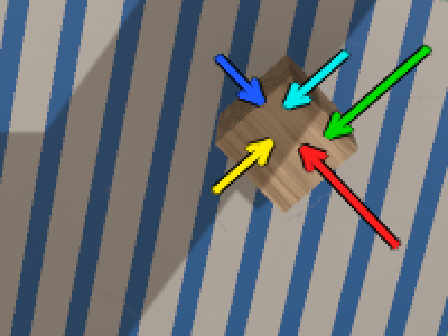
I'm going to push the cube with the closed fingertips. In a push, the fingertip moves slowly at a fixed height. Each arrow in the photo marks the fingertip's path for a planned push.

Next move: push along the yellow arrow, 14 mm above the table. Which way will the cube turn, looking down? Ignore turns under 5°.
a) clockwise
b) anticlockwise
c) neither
c
